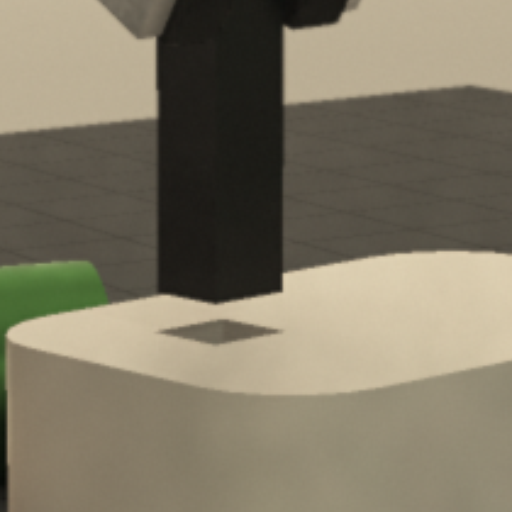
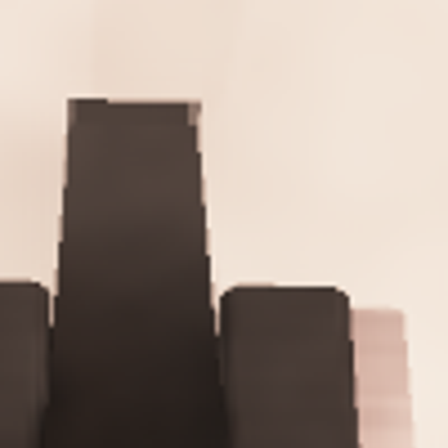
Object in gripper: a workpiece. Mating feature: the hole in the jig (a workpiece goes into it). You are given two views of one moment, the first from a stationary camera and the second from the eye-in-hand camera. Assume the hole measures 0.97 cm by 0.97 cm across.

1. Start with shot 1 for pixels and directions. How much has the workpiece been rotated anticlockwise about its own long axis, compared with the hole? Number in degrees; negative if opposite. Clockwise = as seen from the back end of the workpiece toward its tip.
0
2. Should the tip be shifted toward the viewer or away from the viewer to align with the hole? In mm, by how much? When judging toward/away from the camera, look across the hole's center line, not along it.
0.0 mm
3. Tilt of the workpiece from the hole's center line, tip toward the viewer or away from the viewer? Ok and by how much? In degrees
0°
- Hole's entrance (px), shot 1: [219, 331]
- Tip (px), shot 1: [219, 292]
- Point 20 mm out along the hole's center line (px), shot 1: [219, 142]
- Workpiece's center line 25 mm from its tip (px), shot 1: [220, 54]
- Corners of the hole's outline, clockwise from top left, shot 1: [153, 331], [223, 318], [286, 331], [215, 345]
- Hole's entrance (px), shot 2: [132, 162]
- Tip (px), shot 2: [132, 184]
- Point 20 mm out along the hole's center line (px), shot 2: [132, 276]
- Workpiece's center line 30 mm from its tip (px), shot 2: [132, 378]
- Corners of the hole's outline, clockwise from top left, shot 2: [66, 98], [200, 101], [196, 225], [65, 222]
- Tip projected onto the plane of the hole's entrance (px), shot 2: [132, 162]
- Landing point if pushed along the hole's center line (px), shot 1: [219, 331]
